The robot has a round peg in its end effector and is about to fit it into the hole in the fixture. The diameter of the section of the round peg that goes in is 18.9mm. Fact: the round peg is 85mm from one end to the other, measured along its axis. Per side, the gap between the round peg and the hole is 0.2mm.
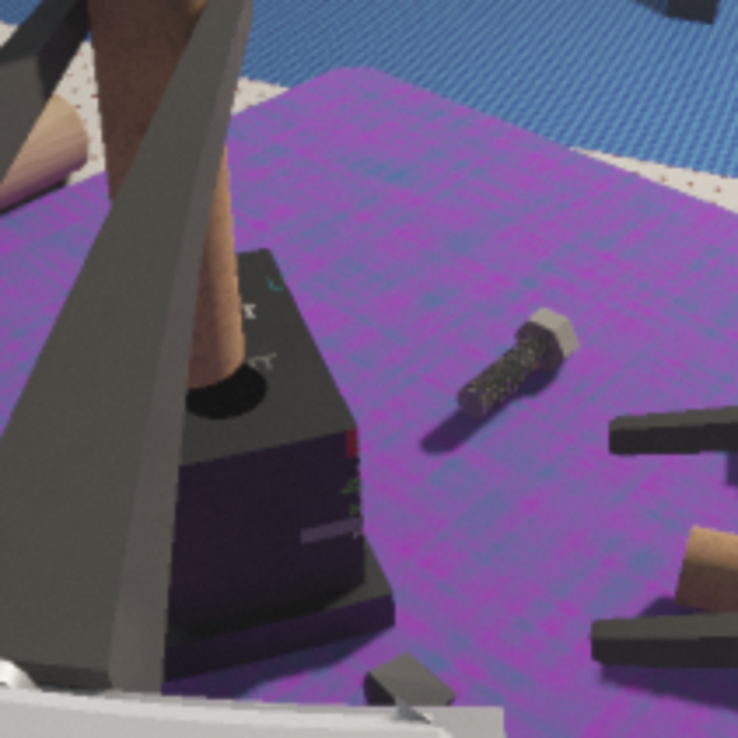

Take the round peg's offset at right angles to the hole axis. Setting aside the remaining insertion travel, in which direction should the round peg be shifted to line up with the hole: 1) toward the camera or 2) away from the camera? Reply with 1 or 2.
2

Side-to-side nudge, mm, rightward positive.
5.3 mm

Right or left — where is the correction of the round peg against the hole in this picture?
Right
